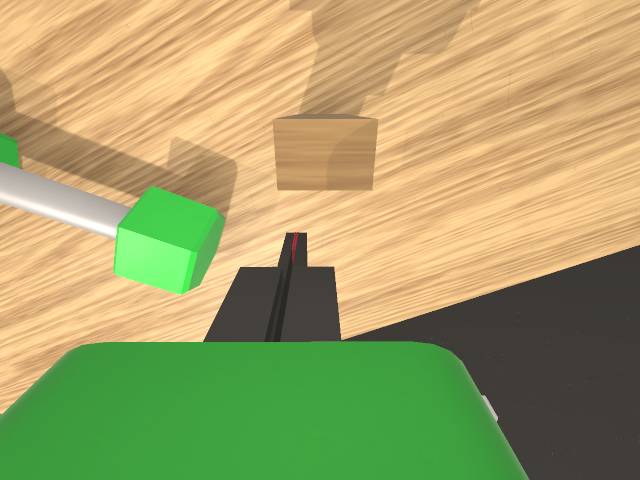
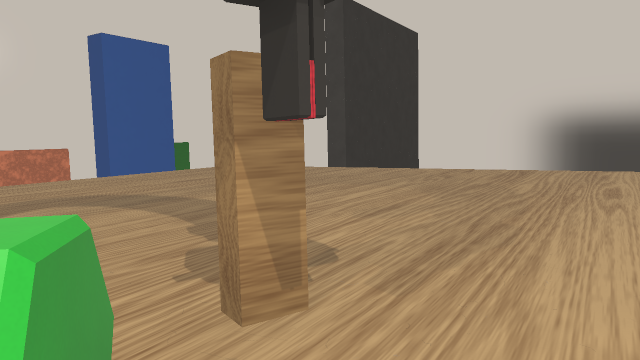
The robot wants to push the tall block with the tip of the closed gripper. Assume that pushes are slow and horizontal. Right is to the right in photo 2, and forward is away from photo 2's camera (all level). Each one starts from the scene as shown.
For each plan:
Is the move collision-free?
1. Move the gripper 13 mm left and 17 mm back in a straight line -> Yes
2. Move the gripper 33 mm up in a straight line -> Yes
